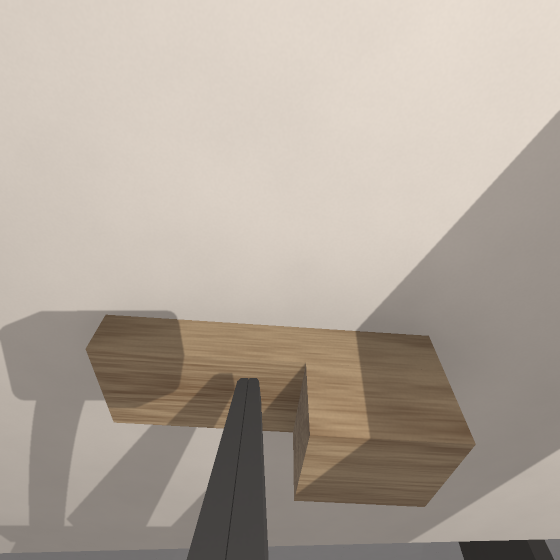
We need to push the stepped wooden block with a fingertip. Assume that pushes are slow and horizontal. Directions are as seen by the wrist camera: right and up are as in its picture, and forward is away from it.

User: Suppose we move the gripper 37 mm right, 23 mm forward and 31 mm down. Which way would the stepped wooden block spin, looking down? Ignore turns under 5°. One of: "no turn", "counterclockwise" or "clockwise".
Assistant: clockwise

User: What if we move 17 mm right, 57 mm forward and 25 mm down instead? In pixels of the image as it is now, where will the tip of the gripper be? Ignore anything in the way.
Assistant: [301, 404]

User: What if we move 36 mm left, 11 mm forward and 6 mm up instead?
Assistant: [132, 354]
